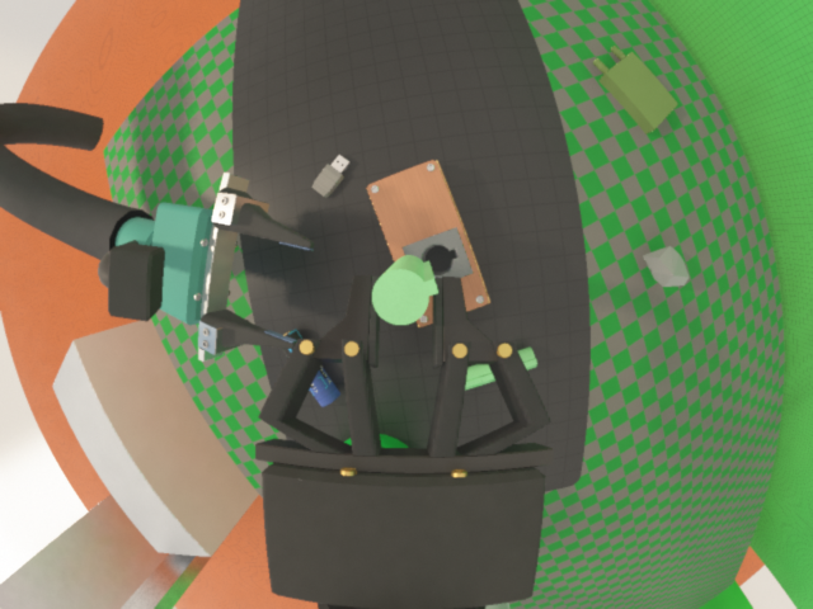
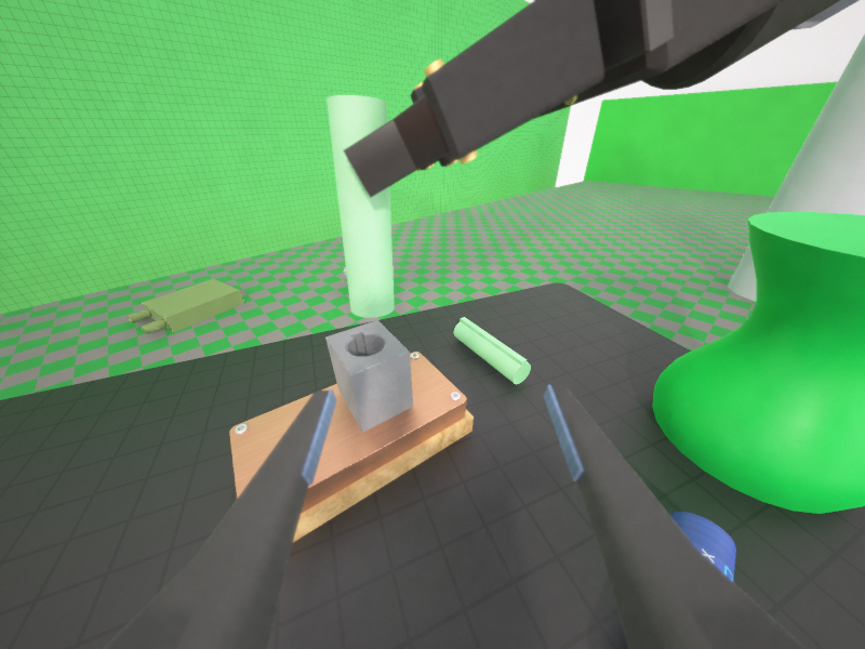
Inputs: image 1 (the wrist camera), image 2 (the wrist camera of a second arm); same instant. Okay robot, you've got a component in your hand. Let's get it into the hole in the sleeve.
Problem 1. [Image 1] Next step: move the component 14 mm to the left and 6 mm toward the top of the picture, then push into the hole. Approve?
Not yet. That move goes the wrong way. Swing the component's rear end 4° to the left and 3° toward the top of the picture, pivoting on its leading end. Twist it 2° anticlockwise, as seen from its rear end. Move the component 14 mm to the right and 6 mm toward the top of the picture. Then push it straight in.
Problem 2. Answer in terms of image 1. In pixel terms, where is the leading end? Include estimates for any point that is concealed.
(409, 271)
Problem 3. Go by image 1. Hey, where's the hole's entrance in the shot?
(437, 260)
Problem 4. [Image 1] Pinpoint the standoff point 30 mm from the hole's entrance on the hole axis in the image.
(436, 261)
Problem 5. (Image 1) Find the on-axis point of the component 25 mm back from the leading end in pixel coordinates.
(407, 278)
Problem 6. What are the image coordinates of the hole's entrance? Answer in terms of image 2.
(365, 343)
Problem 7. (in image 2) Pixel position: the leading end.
(372, 308)
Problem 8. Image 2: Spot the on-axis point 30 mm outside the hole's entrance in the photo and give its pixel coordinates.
(356, 288)
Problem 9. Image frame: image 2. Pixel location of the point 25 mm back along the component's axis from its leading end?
(368, 246)
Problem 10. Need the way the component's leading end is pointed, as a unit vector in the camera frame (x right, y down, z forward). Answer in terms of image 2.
[-0.03, 0.88, 0.47]
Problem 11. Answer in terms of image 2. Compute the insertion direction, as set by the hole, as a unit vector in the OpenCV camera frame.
[0.01, 0.84, 0.54]
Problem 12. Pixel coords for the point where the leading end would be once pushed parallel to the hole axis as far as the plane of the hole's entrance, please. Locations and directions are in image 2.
(380, 359)
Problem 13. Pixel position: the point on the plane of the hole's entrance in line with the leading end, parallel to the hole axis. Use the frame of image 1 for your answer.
(414, 269)
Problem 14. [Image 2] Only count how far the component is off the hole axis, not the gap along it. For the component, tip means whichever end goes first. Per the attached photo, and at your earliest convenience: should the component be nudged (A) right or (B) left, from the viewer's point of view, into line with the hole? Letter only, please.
B
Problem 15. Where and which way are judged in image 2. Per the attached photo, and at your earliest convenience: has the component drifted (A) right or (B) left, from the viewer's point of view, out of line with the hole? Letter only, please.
A
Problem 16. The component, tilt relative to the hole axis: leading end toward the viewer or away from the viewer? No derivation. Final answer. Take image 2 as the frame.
toward
